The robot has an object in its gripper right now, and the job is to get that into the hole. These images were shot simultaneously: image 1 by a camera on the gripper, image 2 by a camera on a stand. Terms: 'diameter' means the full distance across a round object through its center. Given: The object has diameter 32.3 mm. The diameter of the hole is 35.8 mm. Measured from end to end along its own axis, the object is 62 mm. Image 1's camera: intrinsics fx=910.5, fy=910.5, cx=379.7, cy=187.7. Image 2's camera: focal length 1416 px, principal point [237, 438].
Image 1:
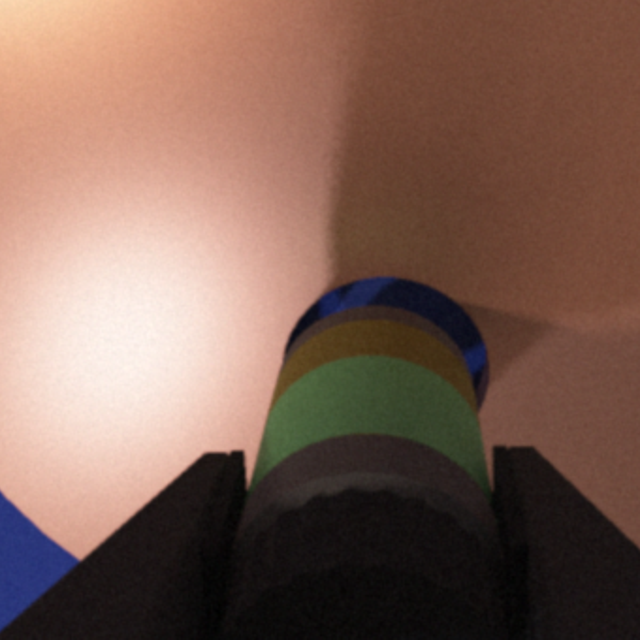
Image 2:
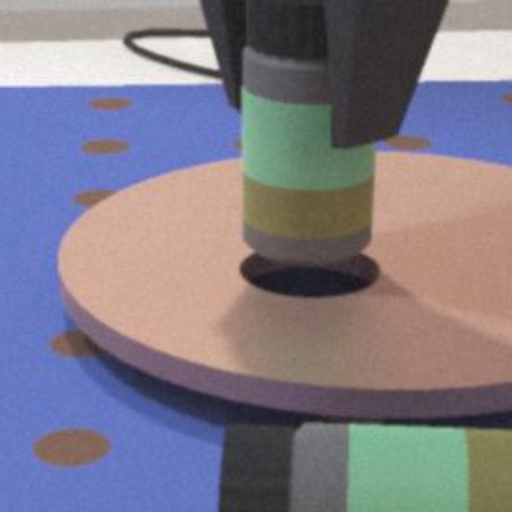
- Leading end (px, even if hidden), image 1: [374, 391]
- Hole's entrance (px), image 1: [385, 373]
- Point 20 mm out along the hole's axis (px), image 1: [384, 436]
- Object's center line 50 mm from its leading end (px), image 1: [366, 609]
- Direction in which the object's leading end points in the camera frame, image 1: [0.01, -0.28, 0.96]
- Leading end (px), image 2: [306, 243]
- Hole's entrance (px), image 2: [309, 269]
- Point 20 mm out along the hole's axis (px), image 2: [312, 193]
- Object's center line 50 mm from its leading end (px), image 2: [312, 42]
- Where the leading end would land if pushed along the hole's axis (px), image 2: [306, 267]
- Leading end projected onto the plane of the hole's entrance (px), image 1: [375, 373]

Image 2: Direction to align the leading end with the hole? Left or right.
Right

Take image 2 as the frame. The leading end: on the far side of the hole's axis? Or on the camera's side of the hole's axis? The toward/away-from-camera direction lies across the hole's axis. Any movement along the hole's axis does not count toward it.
Far side

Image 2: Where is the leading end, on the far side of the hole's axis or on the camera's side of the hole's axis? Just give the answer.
Far side

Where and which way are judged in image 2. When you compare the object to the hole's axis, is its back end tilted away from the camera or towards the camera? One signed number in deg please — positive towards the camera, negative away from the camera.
0
